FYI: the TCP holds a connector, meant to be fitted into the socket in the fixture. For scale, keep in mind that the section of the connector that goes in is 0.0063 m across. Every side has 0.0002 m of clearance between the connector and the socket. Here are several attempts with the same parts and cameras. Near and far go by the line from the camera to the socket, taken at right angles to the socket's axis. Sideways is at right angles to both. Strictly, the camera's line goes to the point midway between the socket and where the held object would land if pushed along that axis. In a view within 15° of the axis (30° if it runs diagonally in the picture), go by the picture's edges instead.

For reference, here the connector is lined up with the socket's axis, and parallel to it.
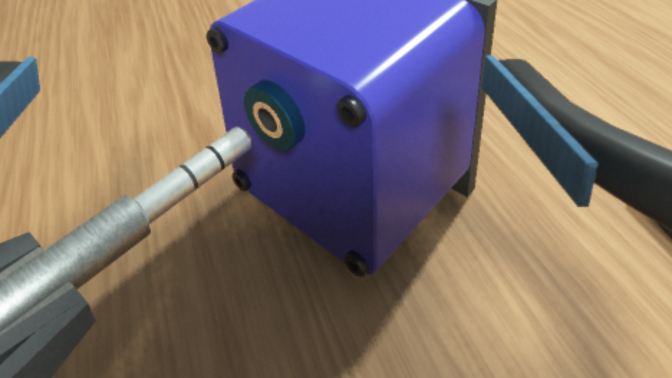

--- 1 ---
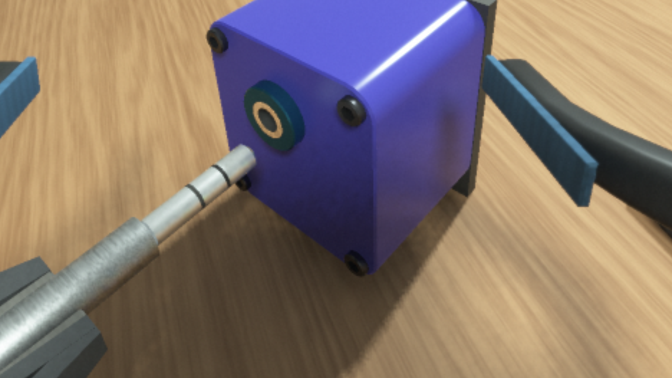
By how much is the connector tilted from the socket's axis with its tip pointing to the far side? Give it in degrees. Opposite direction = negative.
1

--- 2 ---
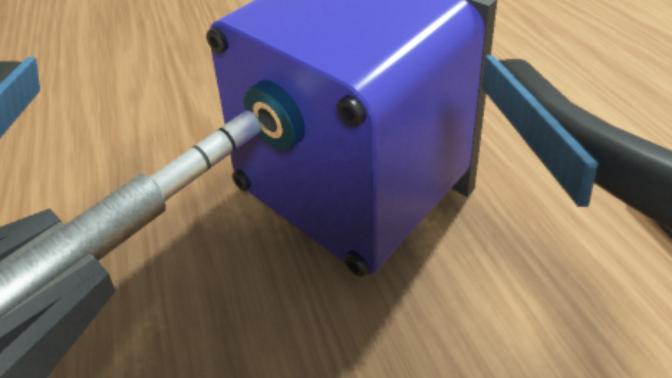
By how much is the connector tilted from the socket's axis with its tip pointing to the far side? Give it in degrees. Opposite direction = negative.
0
